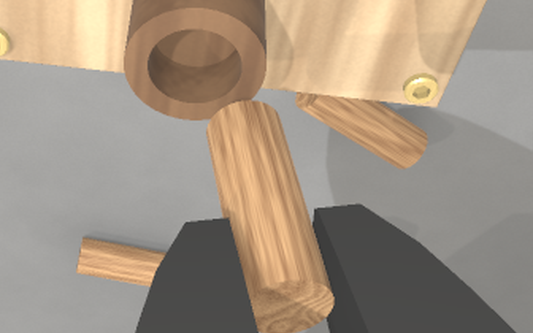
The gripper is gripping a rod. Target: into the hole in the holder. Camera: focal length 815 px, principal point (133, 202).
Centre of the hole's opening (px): (194, 67)
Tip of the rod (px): (243, 129)
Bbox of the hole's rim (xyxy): [147, 29, 242, 103]
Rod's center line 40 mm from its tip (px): (284, 295)
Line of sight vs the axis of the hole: 39 deg
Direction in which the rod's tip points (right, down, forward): [-0.07, -0.72, 0.69]
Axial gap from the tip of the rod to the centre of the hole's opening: 1.3 mm
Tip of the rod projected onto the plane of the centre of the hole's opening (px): (243, 124)

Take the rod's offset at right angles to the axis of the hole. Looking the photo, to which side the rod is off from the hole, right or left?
Right

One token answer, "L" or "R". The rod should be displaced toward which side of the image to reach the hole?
L

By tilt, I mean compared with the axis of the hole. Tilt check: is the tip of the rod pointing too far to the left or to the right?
left

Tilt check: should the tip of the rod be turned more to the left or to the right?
right

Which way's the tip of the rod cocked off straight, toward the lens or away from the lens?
Away

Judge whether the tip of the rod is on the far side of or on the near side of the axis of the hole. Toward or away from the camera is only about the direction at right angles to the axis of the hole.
Far side

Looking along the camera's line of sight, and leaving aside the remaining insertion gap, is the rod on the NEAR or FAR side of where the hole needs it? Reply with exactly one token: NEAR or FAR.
FAR
